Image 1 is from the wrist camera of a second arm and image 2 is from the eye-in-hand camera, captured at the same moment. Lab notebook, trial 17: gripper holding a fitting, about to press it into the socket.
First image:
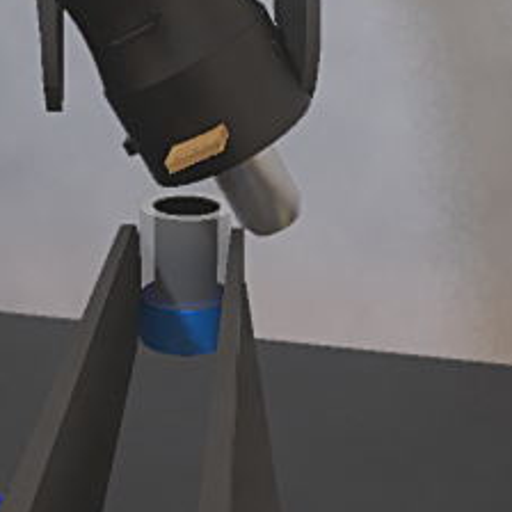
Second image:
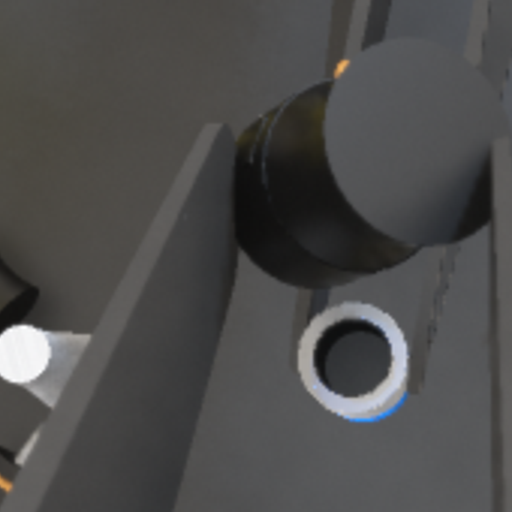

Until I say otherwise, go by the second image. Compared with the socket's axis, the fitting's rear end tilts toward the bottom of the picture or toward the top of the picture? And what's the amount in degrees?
Up, 1°
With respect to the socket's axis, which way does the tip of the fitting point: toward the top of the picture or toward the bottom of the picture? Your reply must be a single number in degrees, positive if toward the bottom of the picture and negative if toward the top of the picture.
+1
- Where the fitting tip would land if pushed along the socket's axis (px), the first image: (276, 244)
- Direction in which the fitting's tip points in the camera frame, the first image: [0.46, 0.79, 0.41]
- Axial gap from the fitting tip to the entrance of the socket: 0.37 cm
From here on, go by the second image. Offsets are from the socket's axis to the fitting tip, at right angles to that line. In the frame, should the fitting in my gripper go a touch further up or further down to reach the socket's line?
down
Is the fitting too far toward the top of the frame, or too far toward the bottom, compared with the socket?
Too far toward the top
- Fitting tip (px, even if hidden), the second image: (270, 216)
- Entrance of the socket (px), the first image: (186, 205)
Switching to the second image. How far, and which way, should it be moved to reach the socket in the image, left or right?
11.9 mm right
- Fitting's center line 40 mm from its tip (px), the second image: (395, 154)
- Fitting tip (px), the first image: (278, 221)
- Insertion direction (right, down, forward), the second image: [0.01, 0.23, 0.97]
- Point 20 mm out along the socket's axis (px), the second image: (340, 341)
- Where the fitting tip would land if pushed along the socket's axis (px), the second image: (274, 221)
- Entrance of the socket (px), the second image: (352, 357)
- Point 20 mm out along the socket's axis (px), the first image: (187, 85)
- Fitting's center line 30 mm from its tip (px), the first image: (180, 43)
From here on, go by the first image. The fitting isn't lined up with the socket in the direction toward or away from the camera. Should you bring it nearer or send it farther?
Farther
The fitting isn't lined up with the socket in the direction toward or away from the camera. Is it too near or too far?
Too near
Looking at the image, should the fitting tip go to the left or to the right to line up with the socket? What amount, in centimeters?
Left, 1.44 cm
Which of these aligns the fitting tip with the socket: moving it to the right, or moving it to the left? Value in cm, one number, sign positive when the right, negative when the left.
-1.44
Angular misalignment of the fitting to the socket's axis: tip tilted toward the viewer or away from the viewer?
Away
